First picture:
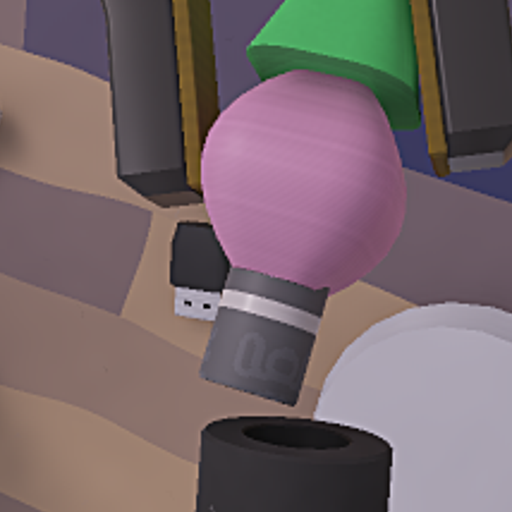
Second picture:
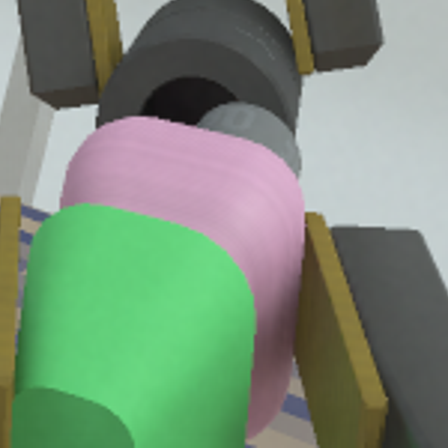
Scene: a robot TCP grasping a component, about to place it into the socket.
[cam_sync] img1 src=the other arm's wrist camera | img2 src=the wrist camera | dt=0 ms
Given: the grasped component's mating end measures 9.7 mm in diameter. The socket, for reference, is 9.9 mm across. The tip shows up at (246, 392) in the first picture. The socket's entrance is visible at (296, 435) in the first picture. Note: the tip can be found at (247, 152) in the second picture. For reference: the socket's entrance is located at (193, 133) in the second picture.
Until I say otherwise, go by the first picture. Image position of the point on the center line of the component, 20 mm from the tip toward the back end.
(305, 192)

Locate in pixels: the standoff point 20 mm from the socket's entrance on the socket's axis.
(313, 222)

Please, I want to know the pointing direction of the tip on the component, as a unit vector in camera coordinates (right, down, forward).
[-0.30, 0.94, -0.14]

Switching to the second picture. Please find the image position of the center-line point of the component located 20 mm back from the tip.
(179, 274)

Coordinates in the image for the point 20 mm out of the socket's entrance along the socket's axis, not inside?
(166, 202)

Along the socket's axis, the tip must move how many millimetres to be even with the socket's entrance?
3 mm

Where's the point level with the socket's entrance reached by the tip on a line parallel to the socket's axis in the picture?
(250, 141)

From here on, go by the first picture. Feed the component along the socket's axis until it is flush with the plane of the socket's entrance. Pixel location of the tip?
(243, 428)

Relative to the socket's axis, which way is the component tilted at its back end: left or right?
right

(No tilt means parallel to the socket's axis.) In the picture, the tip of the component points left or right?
left

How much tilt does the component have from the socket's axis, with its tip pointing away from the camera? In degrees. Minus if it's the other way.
-11

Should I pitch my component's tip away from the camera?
Yes.

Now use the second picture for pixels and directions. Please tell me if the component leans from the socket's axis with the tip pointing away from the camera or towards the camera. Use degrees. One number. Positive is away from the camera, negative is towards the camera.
-15

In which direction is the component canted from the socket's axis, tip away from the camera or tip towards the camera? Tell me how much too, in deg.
15 deg towards
